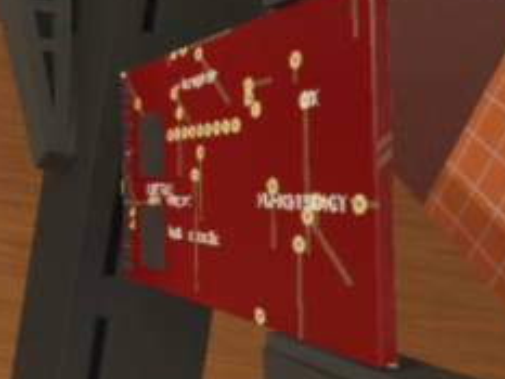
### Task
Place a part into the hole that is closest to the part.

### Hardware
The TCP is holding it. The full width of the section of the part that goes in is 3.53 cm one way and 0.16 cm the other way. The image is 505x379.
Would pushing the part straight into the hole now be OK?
No. Roll the part 9° clockwise, as seen from its tail end. Then slide it straight in.
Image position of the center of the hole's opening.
[127, 174]
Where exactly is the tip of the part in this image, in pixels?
[126, 174]
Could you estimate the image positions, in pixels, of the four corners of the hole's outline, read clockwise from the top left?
[137, 73], [148, 75], [117, 276], [105, 274]
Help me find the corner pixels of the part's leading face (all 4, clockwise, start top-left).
[121, 73], [130, 73], [132, 276], [123, 275]
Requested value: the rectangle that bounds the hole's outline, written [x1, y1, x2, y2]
[105, 73, 148, 276]
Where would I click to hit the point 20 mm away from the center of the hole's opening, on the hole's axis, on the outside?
[181, 174]
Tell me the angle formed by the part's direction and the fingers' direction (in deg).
4
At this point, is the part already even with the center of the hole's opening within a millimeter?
yes
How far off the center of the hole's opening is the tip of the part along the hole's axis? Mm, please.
0 mm
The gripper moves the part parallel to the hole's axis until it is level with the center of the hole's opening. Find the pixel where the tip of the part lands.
[126, 174]
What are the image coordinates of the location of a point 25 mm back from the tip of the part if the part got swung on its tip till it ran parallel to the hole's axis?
[198, 174]
